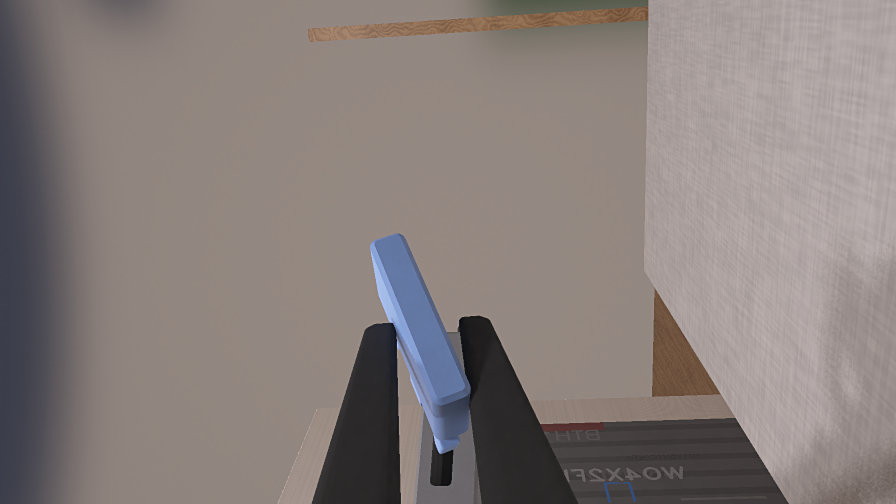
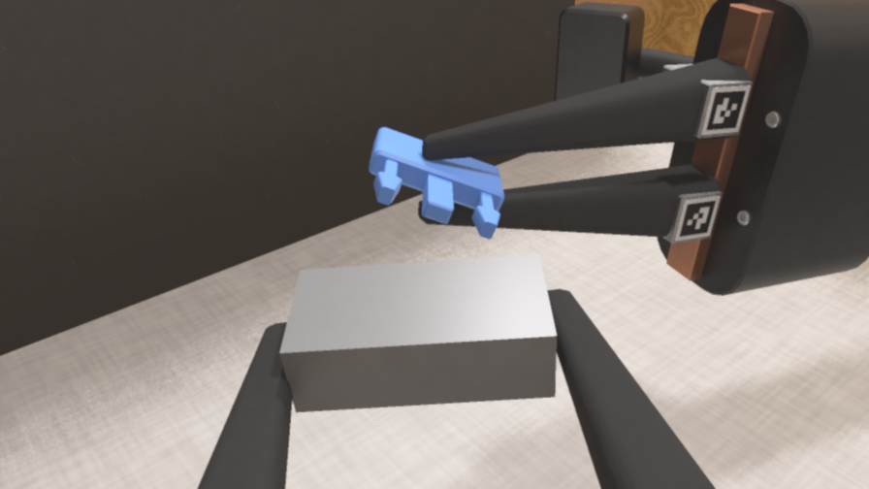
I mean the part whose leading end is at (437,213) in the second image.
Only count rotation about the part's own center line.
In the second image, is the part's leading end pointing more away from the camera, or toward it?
Toward
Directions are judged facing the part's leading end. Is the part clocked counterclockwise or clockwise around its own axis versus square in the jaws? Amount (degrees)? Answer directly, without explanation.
Clockwise, 17°
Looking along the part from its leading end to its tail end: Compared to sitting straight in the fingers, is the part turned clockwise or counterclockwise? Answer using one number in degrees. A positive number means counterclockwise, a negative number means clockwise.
-17
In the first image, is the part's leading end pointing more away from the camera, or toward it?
Away
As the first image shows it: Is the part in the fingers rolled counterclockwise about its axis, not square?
Yes
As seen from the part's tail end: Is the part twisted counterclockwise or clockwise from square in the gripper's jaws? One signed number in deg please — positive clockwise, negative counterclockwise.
-17
